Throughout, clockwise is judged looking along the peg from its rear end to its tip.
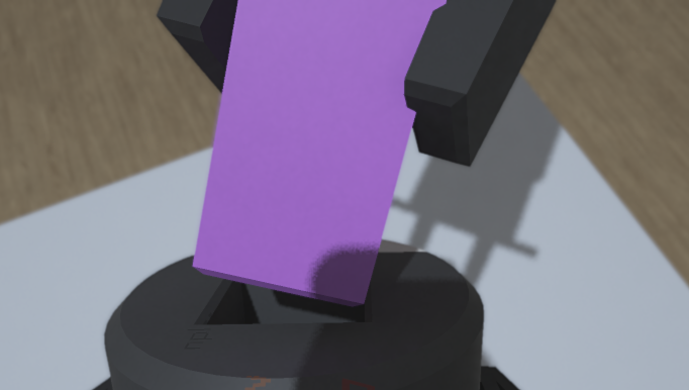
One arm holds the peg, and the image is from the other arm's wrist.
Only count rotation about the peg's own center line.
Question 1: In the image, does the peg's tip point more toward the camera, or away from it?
away
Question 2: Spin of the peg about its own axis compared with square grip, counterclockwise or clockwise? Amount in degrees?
counterclockwise, 24°
